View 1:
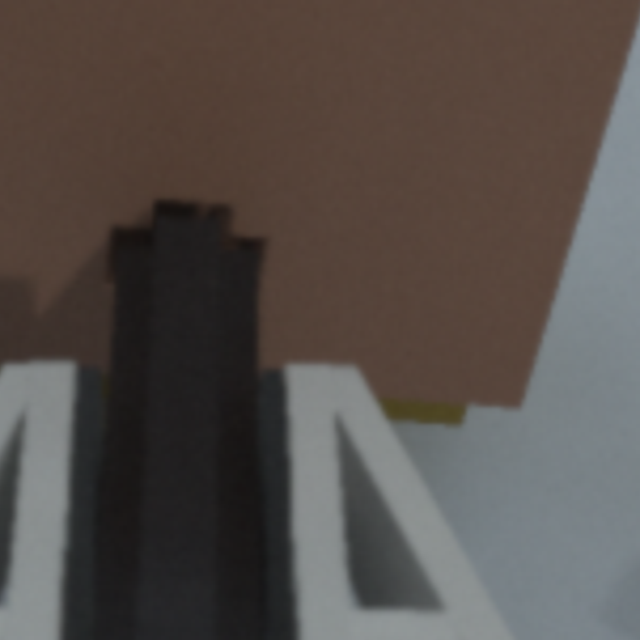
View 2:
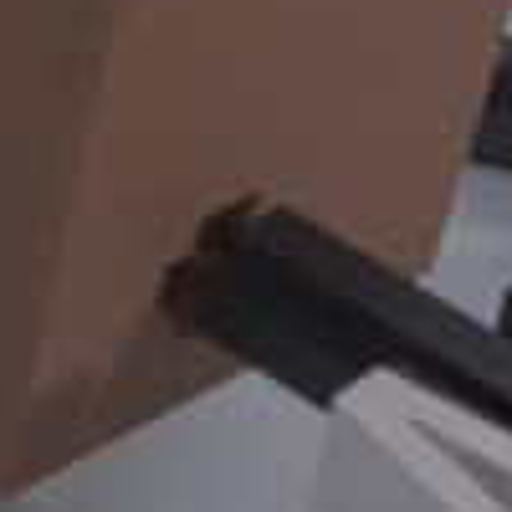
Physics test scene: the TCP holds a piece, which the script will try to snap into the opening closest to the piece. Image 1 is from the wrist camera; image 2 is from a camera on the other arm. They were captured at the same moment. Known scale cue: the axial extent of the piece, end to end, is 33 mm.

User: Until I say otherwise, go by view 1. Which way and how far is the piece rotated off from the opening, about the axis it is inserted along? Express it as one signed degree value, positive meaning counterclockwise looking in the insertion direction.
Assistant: +5.6°

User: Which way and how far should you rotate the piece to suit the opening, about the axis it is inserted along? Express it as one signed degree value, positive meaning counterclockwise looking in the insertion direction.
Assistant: -5.6°

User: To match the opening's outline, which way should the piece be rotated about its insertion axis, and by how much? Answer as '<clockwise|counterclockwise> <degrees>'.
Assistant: clockwise 5.6

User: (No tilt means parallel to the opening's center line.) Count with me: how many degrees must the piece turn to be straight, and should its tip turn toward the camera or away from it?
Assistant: 1.7 degrees, toward the camera.

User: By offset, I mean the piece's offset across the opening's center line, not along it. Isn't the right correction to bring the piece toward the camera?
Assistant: No

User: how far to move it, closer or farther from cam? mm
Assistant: farther, 1 mm
